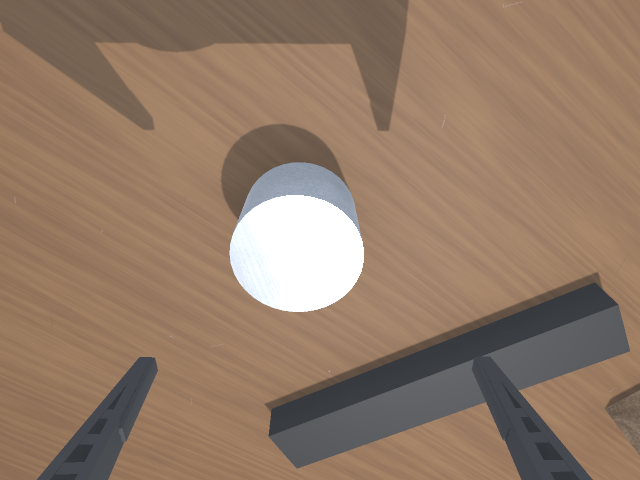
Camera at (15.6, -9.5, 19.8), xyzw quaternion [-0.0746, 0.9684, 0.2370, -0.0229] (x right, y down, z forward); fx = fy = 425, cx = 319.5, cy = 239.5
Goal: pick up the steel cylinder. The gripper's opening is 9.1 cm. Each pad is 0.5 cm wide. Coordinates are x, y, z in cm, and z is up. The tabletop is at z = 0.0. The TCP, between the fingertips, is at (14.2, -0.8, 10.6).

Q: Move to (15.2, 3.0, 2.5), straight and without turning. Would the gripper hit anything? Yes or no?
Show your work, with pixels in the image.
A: Path of the gripper's tip: (315, 363) to (284, 301)
Height above the table: 10.6 cm to 2.5 cm
Nothing is in the way.
Answer: No

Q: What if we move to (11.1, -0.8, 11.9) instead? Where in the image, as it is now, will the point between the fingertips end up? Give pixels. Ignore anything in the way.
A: (432, 412)

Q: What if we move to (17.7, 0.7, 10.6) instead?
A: (192, 387)

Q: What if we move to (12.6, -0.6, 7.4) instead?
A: (360, 309)

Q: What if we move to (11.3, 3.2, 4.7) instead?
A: (366, 343)

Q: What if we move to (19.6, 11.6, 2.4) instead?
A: (191, 409)

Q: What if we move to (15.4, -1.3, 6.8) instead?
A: (286, 274)

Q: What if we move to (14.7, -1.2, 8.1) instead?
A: (302, 300)

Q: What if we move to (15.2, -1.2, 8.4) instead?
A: (287, 301)
